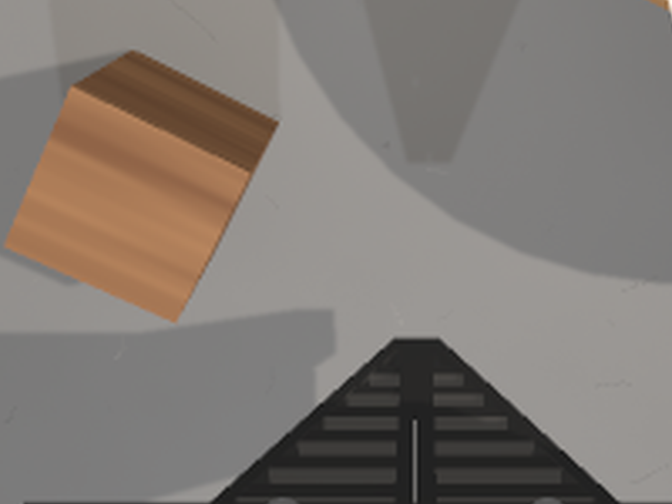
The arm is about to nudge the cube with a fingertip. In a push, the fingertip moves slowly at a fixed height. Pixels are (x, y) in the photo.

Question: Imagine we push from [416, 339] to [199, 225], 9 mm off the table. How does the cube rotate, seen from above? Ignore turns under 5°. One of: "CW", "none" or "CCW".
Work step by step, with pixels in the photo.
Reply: In the photo, it goes mostly left.
The center of mass is at [153, 179]. Projected to the push's height, it's at [164, 166].
The push's line passes below the center of mass.
Pushing left, below the center of mass, turns it clockwise.
Answer: CW
